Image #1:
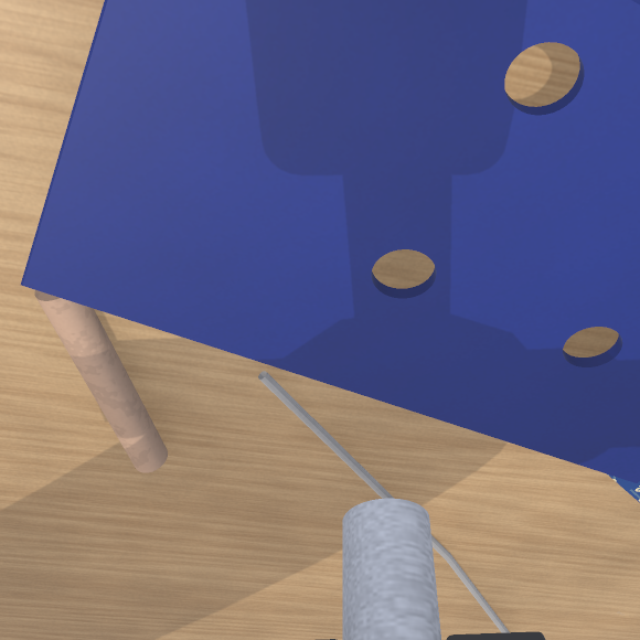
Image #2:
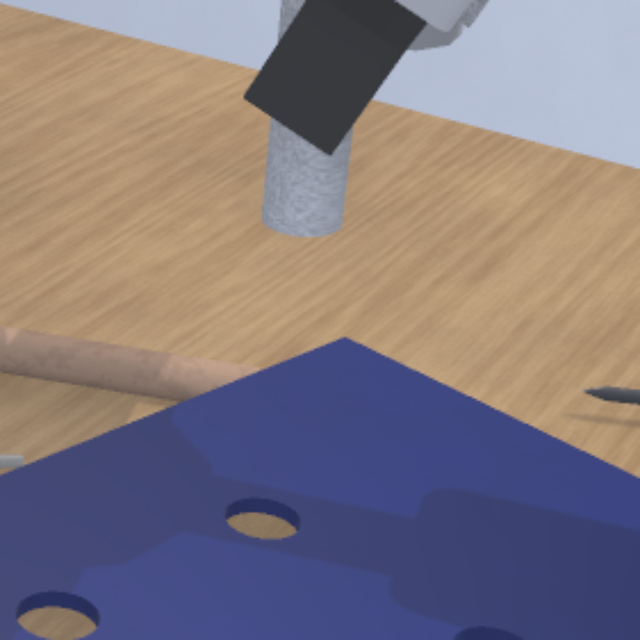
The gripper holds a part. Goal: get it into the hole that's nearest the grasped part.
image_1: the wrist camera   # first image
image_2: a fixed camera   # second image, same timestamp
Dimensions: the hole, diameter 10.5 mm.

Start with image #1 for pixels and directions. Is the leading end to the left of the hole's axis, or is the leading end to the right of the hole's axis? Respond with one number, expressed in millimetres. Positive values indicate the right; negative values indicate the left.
-4.2
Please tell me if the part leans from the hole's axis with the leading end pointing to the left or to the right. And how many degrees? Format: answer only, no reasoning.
Left, 1 degree
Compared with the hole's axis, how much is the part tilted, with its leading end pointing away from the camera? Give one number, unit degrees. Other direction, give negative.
-2
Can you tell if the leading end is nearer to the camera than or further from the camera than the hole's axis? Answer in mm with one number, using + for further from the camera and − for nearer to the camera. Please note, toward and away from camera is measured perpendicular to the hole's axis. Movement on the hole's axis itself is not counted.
1.3
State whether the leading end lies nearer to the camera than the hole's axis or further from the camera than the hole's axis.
Further
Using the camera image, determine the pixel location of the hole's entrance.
(403, 274)
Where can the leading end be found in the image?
(386, 521)
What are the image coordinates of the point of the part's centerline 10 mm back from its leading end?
(390, 610)
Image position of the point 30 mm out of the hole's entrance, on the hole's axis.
(415, 428)
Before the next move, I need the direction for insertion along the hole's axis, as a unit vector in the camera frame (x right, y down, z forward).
[-0.02, -0.62, 0.78]
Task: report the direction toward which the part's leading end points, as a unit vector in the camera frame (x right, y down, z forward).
[-0.04, -0.65, 0.76]
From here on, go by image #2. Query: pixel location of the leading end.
(301, 220)
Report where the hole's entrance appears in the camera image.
(262, 518)
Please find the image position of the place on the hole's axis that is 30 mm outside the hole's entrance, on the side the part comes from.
(293, 319)
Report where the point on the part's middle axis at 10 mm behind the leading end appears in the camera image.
(309, 146)
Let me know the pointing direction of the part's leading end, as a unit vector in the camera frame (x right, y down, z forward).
[-0.03, 0.86, 0.50]
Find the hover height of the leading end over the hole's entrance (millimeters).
41.8 mm
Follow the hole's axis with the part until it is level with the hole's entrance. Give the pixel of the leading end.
(259, 501)
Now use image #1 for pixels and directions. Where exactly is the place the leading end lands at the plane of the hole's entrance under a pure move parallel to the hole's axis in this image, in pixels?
(378, 282)
